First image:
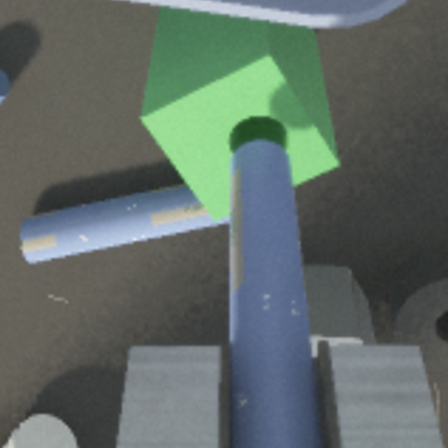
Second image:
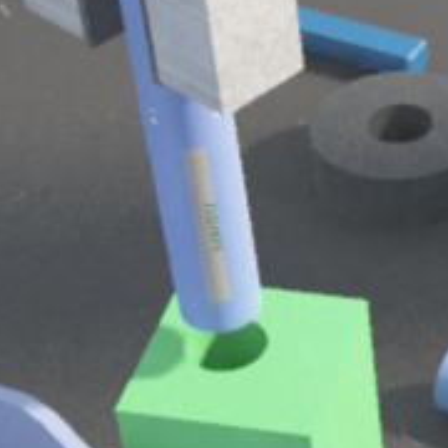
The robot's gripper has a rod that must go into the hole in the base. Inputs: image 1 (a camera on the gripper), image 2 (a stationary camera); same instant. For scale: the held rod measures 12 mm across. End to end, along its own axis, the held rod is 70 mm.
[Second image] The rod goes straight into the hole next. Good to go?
Yes. It's lined up and straight, so guide it straight in.
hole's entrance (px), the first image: [259, 141]
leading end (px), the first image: [260, 166]
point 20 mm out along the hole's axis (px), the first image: [262, 212]
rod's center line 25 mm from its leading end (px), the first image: [265, 266]
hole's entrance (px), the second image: [227, 343]
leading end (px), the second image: [220, 305]
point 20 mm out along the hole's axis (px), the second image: [210, 239]
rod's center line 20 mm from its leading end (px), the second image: [201, 197]
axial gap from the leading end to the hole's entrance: 7.7 mm
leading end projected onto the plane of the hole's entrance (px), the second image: [226, 344]
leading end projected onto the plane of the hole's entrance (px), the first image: [259, 141]
